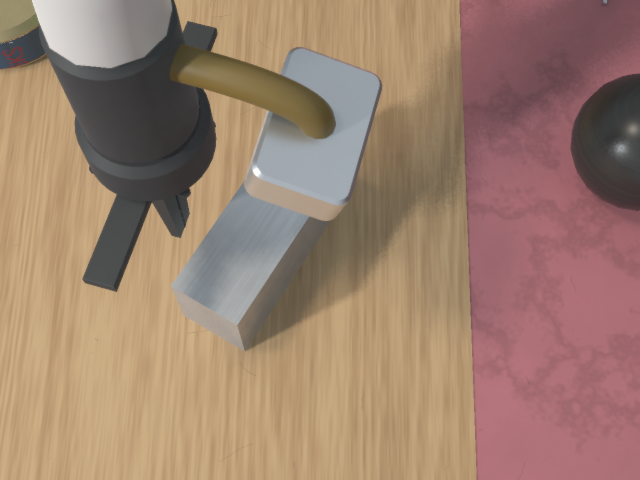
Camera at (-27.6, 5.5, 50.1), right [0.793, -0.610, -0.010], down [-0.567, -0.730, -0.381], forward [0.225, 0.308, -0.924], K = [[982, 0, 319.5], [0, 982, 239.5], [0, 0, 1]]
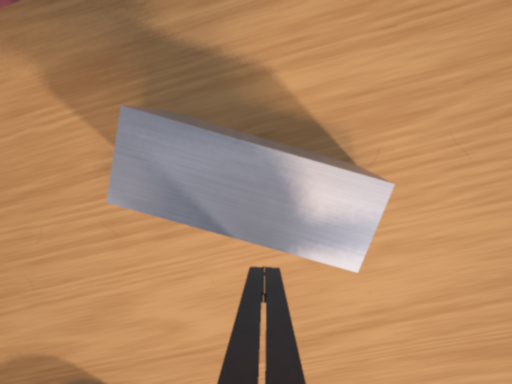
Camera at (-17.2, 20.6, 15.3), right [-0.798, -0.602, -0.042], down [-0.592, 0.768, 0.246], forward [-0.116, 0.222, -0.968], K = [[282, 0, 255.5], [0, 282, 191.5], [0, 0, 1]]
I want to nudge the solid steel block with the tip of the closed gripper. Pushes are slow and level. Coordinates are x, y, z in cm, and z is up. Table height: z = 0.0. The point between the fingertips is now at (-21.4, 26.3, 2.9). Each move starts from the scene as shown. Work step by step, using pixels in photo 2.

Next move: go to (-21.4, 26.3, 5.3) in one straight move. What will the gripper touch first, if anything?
Path of the gripper's tip: (264, 270) to (263, 301)
Height above the table: 2.9 cm to 5.3 cm
Nothing is in the way.
Answer: Nothing

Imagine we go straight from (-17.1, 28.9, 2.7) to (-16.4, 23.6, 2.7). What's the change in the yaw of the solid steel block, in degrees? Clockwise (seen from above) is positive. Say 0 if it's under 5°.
Center of mass: (249, 181)
Path: (165, 257) to (213, 163)
Looking along the push, its line passes 1.8 cm left of the center of mass.
Pushing on the left turns it clockwise.
Answer: 22

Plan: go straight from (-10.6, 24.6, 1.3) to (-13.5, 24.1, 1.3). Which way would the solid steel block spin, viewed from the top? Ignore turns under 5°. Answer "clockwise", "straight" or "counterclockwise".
Center of mass: (249, 181)
Path: (111, 105) to (166, 132)
Looking along the push, its line passes 0.1 cm left of the center of mass.
That leaves almost no lever to turn it.
Answer: straight

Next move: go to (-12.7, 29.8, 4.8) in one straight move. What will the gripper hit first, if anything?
Path of the gripper's tip: (264, 270) to (47, 235)
Height above the table: 2.9 cm to 4.8 cm
Nothing is in the way.
Answer: Nothing

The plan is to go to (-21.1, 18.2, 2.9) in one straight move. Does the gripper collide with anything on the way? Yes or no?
Path of the gripper's tip: (264, 270) to (376, 130)
Height above the table: 2.9 cm to 2.9 cm
After 1.6 cm, a finger hits the solid steel block at (307, 258).
Answer: Yes
